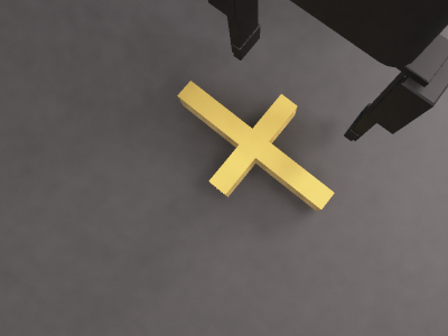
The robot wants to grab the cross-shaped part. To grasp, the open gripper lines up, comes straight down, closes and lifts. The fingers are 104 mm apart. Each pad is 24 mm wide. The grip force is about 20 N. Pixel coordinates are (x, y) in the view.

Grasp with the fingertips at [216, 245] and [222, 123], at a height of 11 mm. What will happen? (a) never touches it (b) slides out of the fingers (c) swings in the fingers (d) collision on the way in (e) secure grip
d
